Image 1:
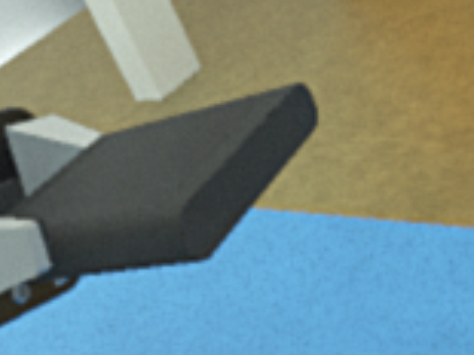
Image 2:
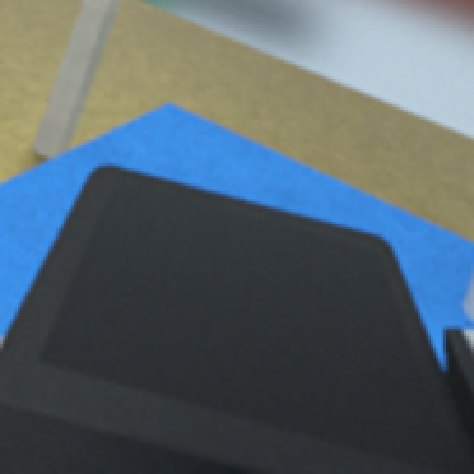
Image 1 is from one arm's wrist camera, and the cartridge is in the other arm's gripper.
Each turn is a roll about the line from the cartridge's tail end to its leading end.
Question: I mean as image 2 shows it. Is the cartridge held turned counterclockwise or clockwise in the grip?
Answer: clockwise
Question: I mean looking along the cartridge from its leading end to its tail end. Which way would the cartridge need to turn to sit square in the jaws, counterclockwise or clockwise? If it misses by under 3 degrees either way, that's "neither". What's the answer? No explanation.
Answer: clockwise
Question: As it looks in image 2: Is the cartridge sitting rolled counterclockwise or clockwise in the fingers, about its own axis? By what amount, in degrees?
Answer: clockwise, 15.1 degrees
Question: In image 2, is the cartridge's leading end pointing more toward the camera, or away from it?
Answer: away
